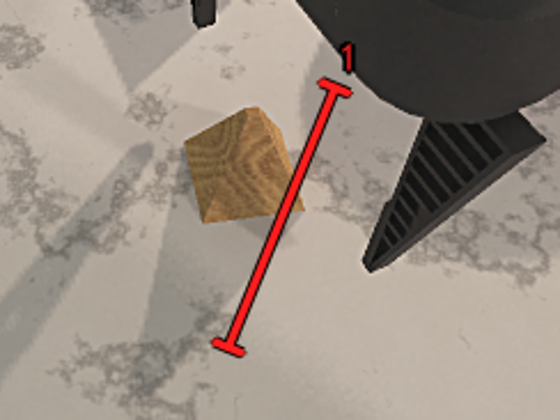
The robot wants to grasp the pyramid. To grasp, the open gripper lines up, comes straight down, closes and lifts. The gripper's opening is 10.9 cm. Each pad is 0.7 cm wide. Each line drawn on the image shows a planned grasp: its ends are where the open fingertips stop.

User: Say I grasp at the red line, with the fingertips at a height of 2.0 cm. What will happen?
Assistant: The fingers miss it, and close on air.
